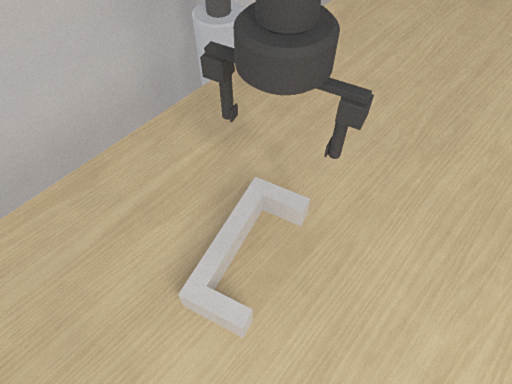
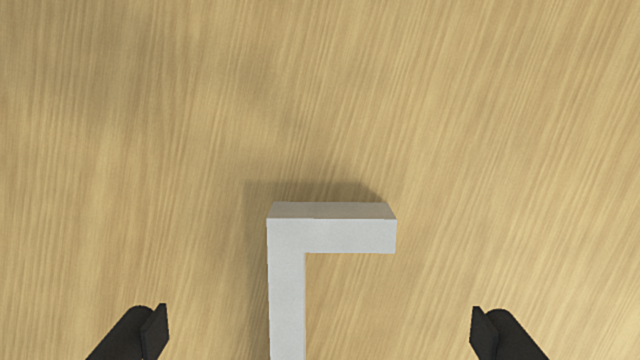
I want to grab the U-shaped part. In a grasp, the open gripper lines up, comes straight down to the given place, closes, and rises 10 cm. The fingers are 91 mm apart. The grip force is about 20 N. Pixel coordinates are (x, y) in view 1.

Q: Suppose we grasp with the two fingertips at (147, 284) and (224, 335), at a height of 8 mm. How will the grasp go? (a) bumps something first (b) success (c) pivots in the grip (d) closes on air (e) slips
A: e
